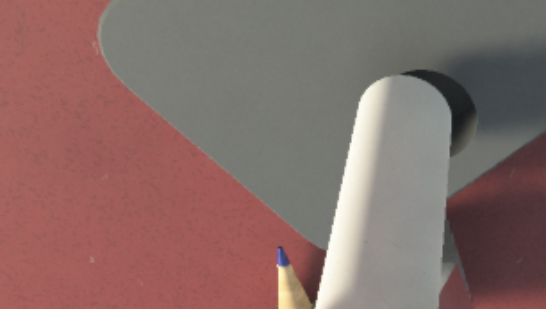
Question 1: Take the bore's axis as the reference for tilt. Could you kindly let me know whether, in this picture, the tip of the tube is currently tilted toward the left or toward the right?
The tip is tilted toward the left.
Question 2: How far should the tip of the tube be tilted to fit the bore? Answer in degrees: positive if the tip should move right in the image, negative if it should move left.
+3°
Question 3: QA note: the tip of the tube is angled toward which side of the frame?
Left
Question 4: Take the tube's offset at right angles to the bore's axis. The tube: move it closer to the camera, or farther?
Farther
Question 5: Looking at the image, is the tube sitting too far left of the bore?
Yes
